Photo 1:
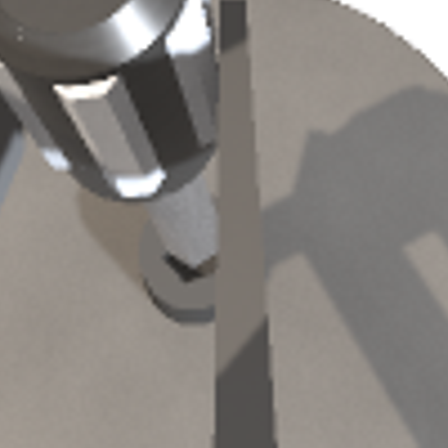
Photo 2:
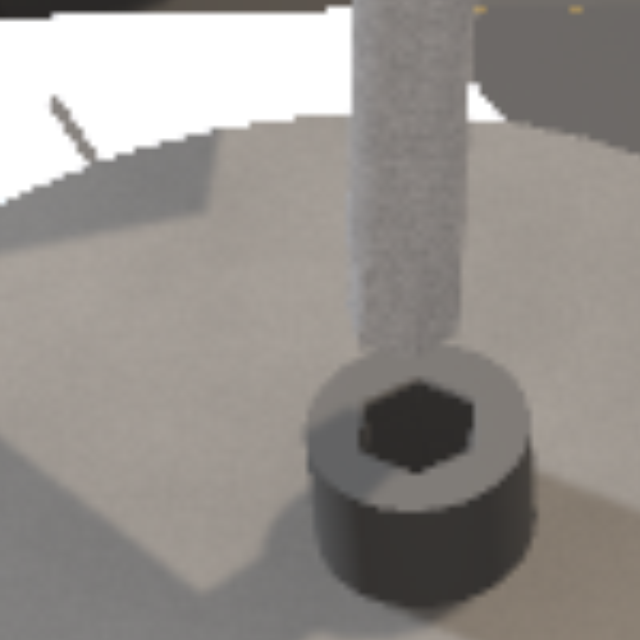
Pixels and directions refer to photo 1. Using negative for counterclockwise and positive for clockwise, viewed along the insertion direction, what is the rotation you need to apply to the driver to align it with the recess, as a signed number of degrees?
+14.0°
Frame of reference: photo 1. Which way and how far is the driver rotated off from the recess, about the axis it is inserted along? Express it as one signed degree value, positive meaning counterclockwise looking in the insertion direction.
+14.0°
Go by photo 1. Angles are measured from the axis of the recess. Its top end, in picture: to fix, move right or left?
right
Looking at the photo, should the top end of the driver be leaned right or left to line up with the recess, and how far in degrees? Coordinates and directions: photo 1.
Right, 5.0°
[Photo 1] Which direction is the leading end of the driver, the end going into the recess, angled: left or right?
right
